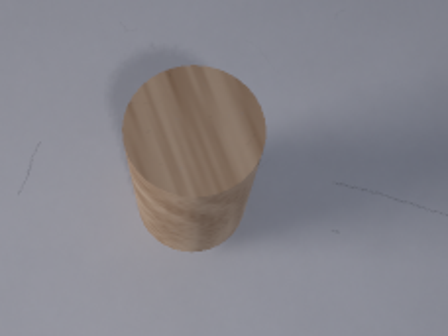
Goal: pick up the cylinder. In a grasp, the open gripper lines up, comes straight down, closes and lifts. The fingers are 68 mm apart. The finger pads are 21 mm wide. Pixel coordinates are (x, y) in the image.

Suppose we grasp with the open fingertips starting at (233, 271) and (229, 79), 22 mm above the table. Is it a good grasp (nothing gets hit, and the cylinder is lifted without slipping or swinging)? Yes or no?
Yes
